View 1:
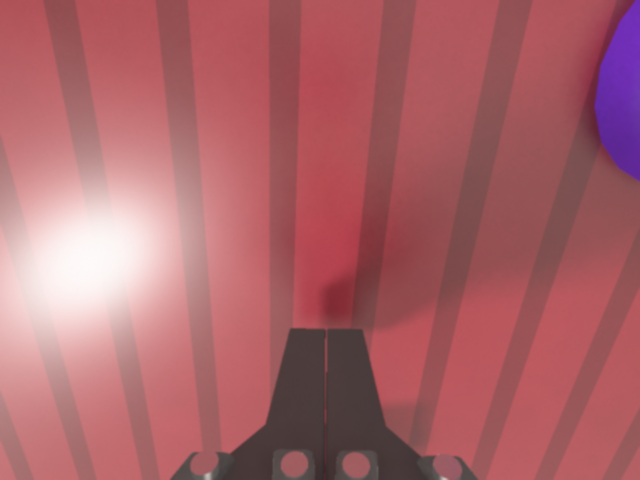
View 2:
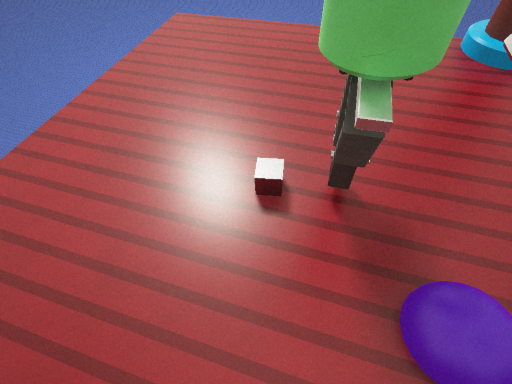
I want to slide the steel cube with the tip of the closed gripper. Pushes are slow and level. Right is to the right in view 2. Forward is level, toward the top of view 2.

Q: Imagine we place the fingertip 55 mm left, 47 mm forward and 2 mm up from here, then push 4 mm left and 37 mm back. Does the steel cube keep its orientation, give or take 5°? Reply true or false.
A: false

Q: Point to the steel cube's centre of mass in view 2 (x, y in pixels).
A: (269, 177)
